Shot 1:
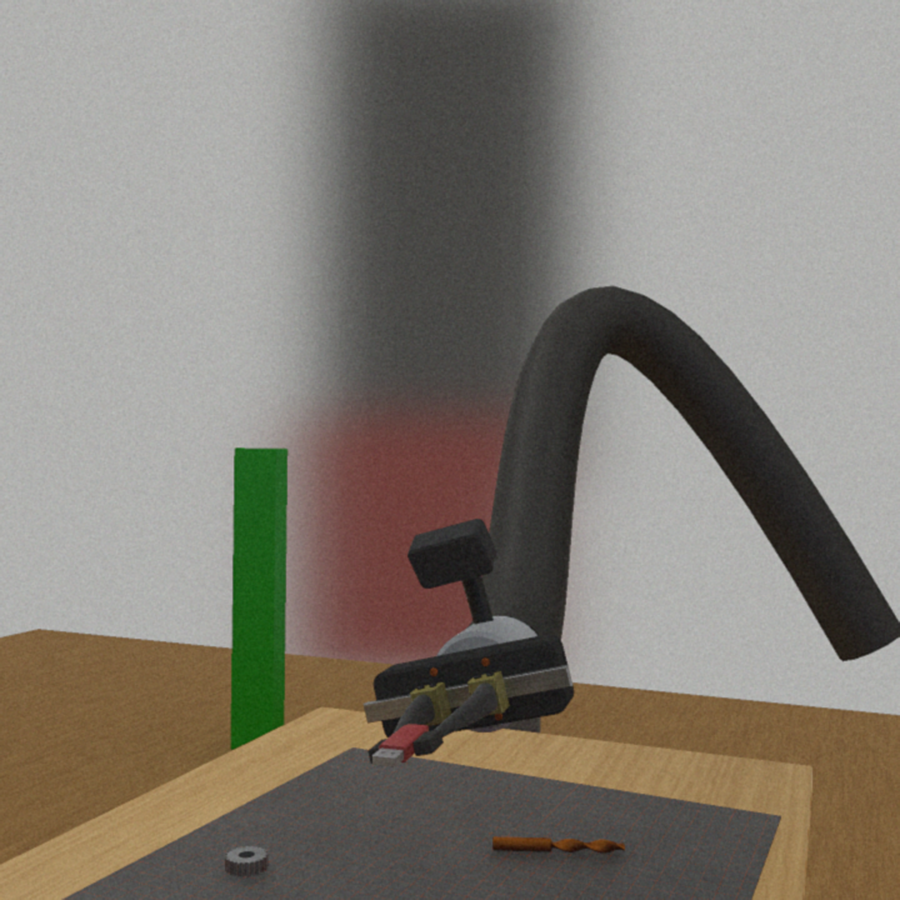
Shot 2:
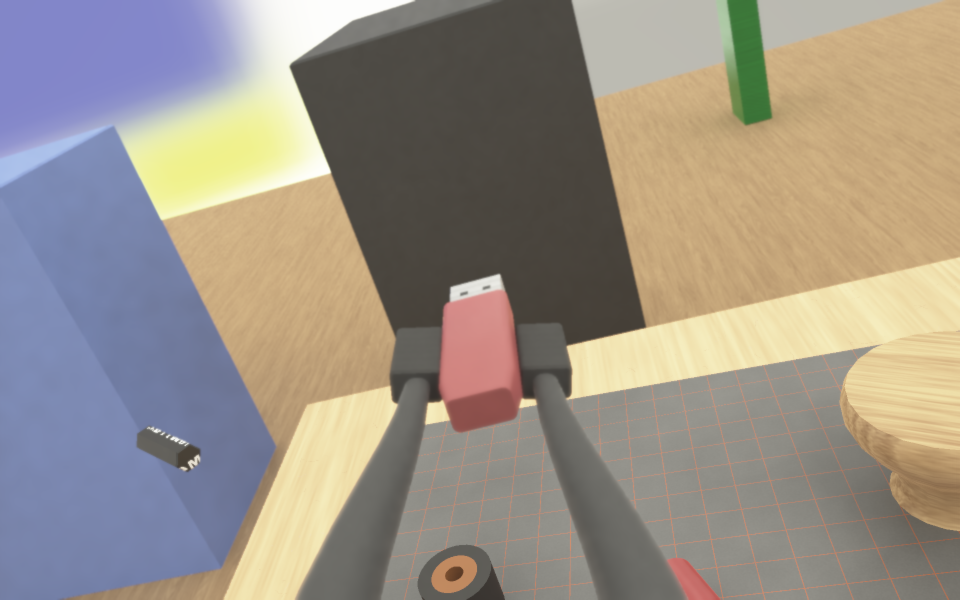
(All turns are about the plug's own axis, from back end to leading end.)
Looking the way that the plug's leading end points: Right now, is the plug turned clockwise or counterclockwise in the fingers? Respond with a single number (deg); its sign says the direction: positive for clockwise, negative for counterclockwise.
-14

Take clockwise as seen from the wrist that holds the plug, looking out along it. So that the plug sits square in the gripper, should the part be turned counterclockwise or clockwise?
Clockwise
